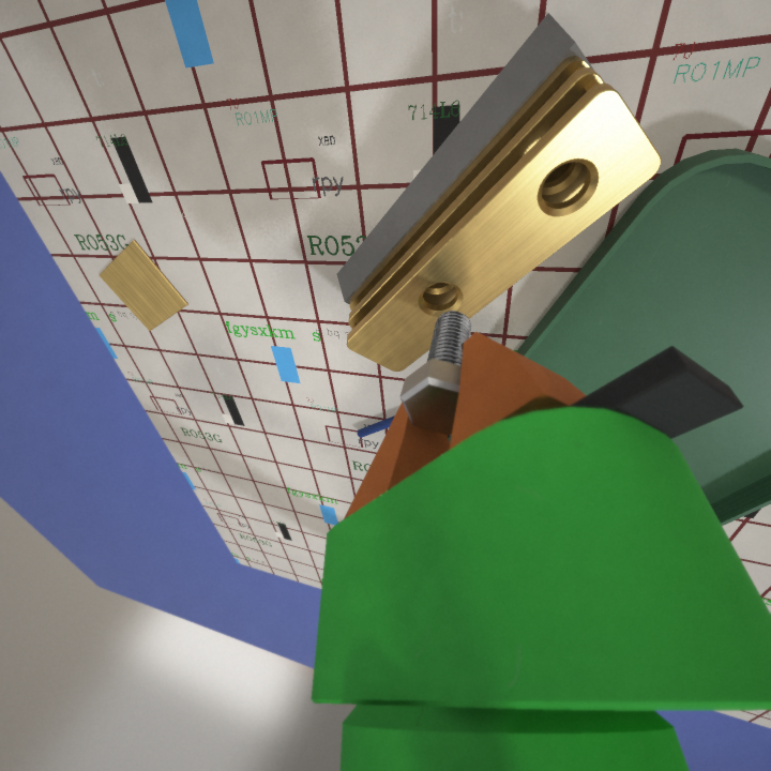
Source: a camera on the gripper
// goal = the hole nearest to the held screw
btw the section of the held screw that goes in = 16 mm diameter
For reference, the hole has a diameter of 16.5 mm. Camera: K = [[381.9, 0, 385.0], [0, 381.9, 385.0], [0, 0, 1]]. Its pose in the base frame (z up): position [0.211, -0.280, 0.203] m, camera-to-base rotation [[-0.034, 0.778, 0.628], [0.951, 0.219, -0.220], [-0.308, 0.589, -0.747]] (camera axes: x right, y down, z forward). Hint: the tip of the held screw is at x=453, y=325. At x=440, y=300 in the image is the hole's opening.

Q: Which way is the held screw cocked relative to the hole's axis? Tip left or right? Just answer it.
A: Right
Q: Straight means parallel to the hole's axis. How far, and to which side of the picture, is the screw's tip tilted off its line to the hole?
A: 10° to the right
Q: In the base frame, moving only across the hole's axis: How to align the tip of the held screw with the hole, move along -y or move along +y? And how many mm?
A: -y, 5 mm
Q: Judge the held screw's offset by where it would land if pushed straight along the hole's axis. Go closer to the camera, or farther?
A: Closer.
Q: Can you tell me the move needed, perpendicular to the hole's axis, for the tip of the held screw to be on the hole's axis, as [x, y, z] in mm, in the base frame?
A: [-3.0, -4.6, 2.3]
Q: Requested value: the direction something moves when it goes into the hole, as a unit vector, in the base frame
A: [-0.24, -0.31, -0.92]
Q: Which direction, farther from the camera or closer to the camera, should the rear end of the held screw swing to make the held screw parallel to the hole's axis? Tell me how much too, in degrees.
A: Farther, 13°
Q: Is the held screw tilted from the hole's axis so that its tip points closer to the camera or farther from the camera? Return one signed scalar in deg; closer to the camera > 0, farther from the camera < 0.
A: -13
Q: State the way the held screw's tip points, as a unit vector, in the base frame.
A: [-0.07, -0.10, -0.99]
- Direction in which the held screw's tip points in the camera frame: [0.22, -0.66, 0.72]
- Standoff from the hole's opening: 13 mm
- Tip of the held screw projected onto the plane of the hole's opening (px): x=450, y=305
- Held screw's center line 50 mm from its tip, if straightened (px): x=467, y=420
